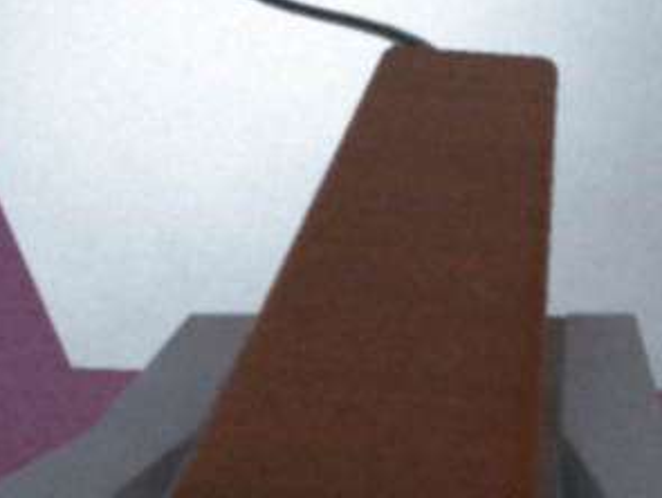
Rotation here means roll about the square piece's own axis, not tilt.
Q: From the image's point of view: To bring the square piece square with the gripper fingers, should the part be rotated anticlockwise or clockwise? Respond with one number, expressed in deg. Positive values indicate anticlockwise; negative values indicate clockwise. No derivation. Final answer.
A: 5
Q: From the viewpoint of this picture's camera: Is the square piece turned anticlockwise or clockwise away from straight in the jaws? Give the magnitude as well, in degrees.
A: 5° clockwise
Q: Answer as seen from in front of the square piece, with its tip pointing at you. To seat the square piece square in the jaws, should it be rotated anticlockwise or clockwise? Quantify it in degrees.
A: 5° clockwise
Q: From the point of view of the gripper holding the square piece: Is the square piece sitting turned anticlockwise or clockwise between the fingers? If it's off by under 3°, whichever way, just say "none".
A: Clockwise
